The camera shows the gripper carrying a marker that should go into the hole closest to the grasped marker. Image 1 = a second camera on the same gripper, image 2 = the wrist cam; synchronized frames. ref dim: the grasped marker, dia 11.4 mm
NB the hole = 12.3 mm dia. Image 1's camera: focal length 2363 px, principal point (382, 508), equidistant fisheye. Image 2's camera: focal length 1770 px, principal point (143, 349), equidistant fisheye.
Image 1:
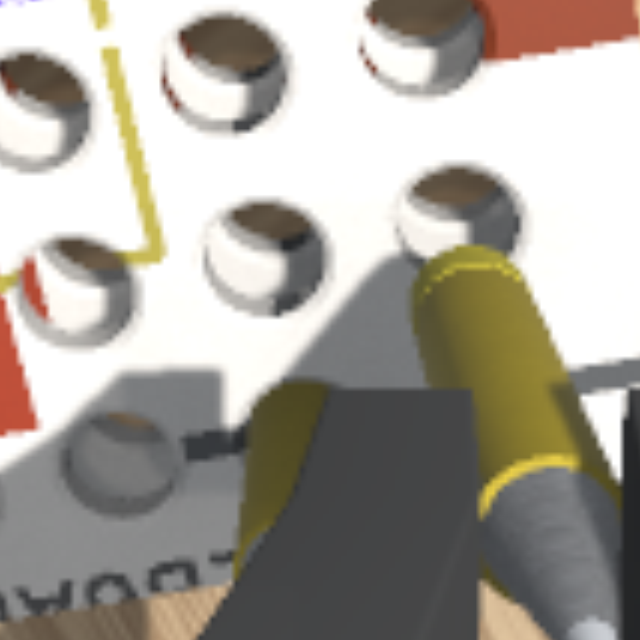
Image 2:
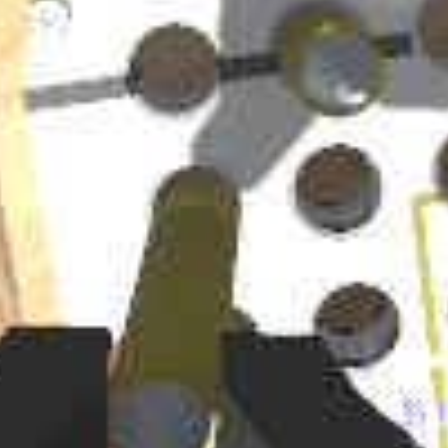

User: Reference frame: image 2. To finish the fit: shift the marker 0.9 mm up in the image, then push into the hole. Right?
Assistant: No. That move goes the wrong way. Tilt the marker's rear end 4° right and 7° up in the image, pivoting on its leading end. Move the marker 0.9 mm down in the image. Then guide it straight in.
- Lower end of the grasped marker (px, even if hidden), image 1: (468, 301)
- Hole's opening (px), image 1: (458, 229)
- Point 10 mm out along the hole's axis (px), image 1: (461, 266)
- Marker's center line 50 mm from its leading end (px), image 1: (532, 481)
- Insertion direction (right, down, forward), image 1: [0.00, -0.46, 0.89]
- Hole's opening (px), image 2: (197, 210)
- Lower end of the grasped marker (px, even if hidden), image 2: (195, 228)
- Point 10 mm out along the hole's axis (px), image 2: (198, 225)
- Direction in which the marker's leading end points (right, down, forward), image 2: [0.08, -0.38, 0.92]
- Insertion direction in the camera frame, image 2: [0.02, -0.26, 0.96]
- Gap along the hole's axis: 16.7 mm
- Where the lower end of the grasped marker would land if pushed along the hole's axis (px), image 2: (194, 204)
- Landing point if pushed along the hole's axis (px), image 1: (462, 238)
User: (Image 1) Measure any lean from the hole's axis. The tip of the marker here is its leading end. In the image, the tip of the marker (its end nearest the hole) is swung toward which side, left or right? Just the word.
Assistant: left
